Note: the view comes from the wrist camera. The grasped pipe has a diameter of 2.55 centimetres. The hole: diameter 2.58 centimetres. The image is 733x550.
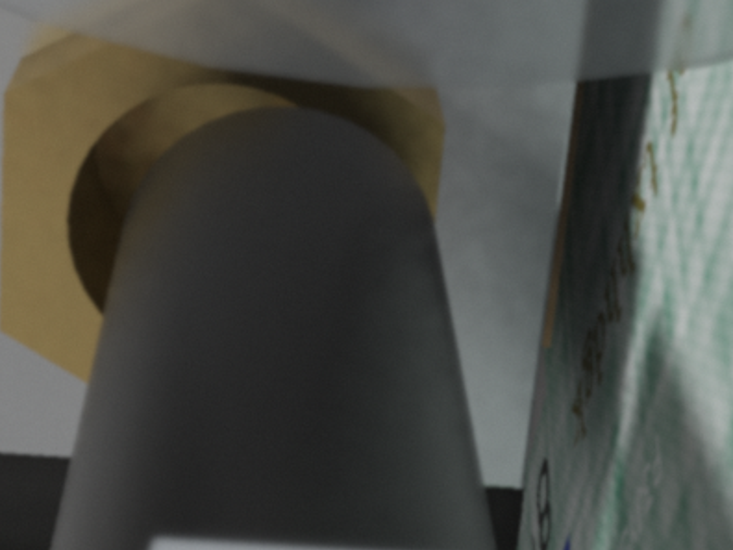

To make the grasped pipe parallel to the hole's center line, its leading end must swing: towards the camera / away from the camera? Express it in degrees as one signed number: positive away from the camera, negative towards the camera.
1
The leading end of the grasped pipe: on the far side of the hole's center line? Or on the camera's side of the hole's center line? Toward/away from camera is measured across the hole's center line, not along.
Camera's side
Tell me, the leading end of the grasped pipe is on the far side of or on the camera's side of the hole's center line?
Camera's side
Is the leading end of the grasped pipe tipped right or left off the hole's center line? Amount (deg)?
0°
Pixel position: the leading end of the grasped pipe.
x=279, y=258
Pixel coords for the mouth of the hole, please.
x=217, y=229
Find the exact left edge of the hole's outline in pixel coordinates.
x=67, y=220
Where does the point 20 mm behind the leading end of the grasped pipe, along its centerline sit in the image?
x=277, y=362
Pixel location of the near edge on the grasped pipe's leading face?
x=290, y=106
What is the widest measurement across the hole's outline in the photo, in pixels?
301
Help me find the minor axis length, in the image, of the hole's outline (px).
282
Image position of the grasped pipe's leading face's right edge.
x=437, y=268
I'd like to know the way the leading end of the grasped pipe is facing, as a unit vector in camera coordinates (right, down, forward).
[0.00, -0.38, 0.92]
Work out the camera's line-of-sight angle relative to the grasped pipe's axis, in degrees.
22
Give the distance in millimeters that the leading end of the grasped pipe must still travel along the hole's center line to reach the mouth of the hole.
10.4 mm
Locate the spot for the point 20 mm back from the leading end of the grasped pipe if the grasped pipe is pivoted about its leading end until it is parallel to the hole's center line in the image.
x=277, y=356
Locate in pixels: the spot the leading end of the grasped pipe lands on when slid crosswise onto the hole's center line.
x=213, y=272
